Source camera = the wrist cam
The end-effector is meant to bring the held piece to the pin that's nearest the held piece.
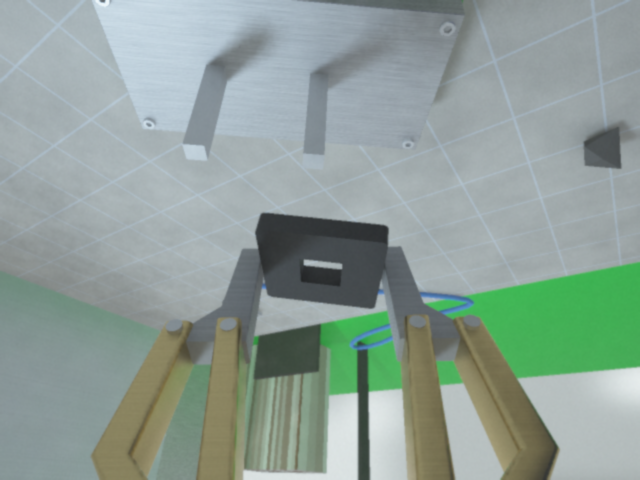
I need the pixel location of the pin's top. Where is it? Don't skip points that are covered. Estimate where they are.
(313, 161)
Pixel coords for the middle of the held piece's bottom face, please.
(323, 255)
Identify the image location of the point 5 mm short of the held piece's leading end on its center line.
(321, 267)
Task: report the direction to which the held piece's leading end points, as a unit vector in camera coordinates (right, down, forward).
[0.14, -0.78, 0.61]
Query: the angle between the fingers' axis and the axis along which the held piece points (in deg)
19°
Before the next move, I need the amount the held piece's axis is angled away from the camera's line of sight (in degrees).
55°
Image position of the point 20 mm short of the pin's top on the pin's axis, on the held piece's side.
(310, 200)
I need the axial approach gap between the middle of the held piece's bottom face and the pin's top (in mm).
42.9 mm
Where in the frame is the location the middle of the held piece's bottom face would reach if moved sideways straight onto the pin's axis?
(306, 252)
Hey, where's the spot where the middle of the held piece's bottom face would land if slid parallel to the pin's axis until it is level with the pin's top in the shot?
(327, 165)
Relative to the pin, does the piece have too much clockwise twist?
No.
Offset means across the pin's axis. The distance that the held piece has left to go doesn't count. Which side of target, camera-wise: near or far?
Far.
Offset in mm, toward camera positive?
-1.8 mm
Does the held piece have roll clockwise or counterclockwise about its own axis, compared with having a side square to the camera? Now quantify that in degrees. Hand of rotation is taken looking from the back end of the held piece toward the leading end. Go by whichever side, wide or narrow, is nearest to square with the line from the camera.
counterclockwise, 5°
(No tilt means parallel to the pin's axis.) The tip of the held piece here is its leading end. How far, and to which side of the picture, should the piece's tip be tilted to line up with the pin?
6° to the left
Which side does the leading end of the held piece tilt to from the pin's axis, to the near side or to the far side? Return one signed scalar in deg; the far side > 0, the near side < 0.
6
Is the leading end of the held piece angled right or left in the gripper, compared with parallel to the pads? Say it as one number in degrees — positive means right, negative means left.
8
